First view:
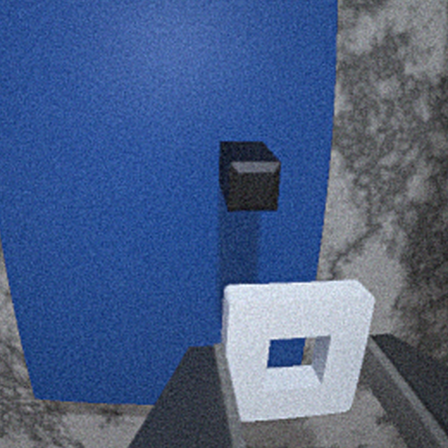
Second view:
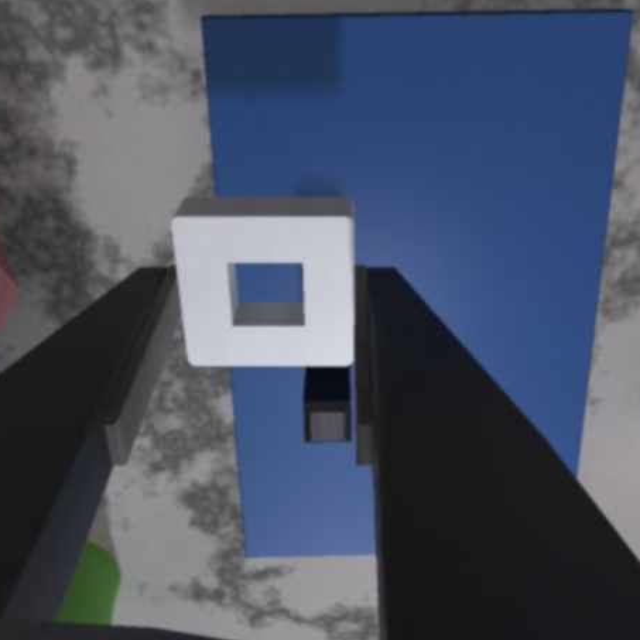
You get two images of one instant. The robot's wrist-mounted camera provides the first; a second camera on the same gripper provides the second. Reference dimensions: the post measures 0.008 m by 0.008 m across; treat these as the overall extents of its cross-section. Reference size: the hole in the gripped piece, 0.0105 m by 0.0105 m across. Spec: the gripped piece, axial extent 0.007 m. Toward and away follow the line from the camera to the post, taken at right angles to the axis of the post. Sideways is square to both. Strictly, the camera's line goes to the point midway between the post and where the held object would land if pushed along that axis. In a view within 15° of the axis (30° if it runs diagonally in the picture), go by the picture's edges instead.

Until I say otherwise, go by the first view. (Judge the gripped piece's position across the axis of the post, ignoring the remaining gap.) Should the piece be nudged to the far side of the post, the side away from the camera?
No
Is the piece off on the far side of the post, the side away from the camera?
Yes
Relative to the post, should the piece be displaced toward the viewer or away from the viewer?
Toward the viewer
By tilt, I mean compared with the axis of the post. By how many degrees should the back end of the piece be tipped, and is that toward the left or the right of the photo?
4°, toward the left.
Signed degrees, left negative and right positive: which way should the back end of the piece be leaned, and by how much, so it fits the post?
-4°
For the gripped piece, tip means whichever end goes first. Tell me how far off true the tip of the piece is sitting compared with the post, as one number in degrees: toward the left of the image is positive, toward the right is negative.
4°
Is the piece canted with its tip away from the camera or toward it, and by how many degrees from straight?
Tip away from the camera, 6°
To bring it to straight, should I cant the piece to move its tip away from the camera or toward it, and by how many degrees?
Tip toward the camera, 6°
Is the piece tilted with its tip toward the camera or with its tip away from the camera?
It's tilted 6° with its tip away from the camera.
